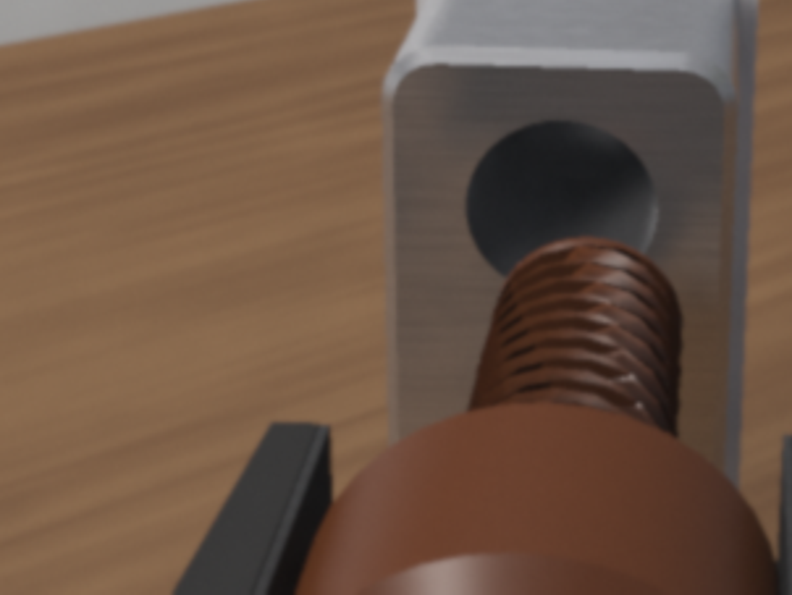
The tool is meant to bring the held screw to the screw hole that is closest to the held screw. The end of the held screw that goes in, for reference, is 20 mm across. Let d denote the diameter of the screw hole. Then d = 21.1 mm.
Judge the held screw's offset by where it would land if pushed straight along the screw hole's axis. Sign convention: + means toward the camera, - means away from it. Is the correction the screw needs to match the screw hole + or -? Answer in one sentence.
The correction is +.
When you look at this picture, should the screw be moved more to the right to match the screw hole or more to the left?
left
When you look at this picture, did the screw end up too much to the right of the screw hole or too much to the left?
right
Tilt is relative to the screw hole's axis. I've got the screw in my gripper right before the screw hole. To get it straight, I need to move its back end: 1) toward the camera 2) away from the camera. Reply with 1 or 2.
1
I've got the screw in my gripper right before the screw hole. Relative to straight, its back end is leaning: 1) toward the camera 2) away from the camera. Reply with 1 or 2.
2
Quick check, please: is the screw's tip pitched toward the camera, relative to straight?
Yes
